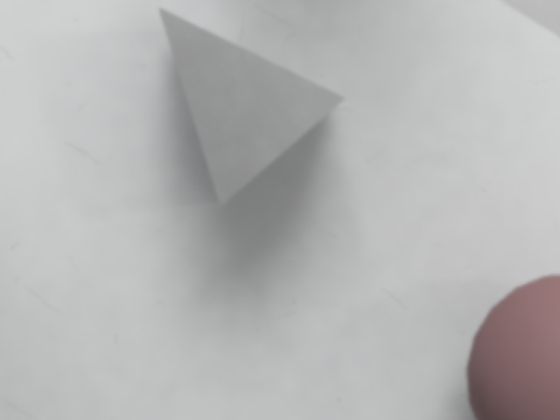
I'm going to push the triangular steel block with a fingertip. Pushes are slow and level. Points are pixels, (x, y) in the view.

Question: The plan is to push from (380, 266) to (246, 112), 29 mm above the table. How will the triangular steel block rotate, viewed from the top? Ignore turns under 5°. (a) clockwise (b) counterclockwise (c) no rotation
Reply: c
